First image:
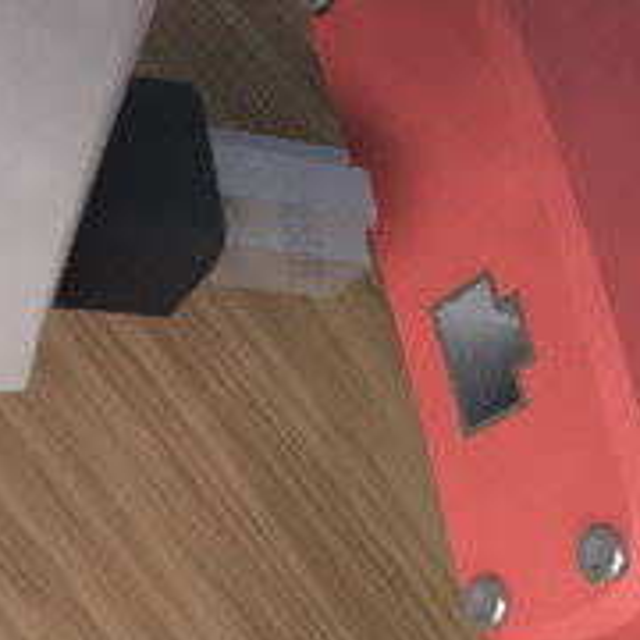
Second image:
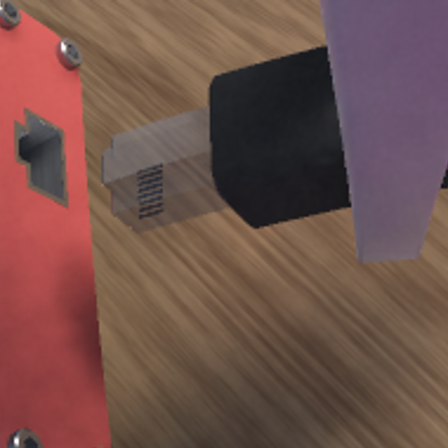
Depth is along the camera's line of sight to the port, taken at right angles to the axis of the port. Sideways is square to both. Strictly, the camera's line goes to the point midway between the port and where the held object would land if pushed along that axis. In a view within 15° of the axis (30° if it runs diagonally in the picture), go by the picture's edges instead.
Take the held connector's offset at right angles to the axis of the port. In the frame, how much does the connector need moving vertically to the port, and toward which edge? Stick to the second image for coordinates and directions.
8.3 mm, toward the top edge

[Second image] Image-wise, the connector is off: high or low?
Low

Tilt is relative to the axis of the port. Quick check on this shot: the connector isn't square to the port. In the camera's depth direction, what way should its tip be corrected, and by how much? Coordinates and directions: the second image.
Away from the camera, 3°

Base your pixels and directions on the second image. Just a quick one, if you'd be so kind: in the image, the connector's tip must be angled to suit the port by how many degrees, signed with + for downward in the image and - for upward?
+8°
